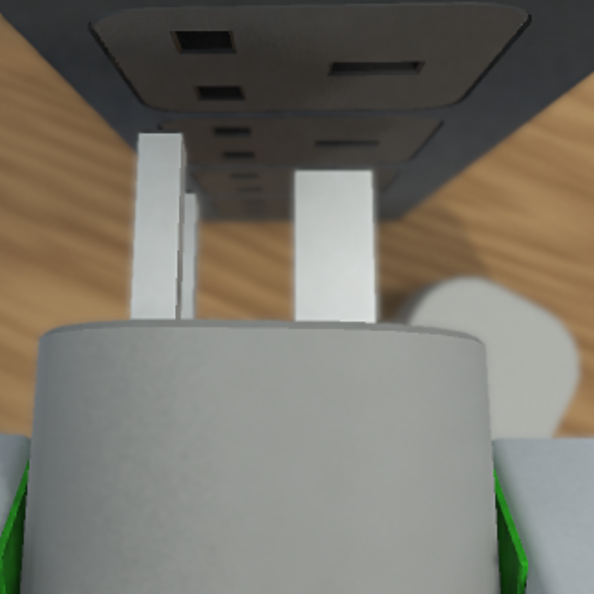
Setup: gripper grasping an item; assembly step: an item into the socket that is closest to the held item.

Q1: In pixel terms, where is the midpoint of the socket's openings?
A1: [303, 69]

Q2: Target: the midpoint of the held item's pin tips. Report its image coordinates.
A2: [261, 170]

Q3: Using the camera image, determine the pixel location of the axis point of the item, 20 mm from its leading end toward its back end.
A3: [260, 361]

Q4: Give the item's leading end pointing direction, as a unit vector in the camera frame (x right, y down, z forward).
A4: [0.02, -0.96, 0.29]

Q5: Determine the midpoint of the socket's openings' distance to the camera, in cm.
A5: 10.3 cm

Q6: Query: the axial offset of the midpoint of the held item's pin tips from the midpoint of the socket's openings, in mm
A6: 10

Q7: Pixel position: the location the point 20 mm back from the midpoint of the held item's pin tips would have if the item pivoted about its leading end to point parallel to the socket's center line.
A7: [262, 361]

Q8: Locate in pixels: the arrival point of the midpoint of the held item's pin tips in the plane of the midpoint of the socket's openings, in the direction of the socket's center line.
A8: [261, 77]

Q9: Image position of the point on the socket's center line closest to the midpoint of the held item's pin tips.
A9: [304, 166]

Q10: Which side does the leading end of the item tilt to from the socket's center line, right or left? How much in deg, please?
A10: 0°

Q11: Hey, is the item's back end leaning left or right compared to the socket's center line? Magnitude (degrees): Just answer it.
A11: 0°

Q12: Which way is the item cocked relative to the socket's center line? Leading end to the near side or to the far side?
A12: Far side

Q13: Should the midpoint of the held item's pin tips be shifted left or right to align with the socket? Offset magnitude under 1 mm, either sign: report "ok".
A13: Right

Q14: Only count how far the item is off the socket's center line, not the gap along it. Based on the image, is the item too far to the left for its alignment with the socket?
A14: Yes

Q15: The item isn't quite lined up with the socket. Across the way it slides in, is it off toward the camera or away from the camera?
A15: away

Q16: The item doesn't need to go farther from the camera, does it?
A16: No, it doesn't.
